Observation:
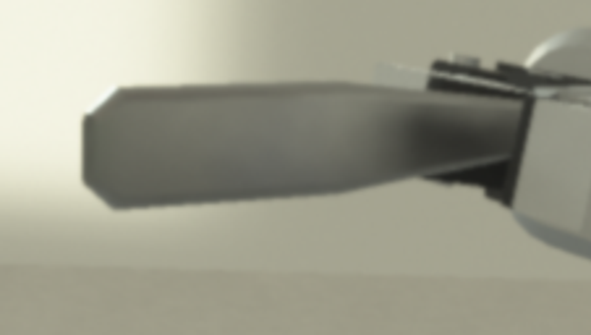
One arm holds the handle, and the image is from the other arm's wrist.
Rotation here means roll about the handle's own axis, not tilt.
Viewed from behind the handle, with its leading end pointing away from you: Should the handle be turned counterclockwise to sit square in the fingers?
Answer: Yes
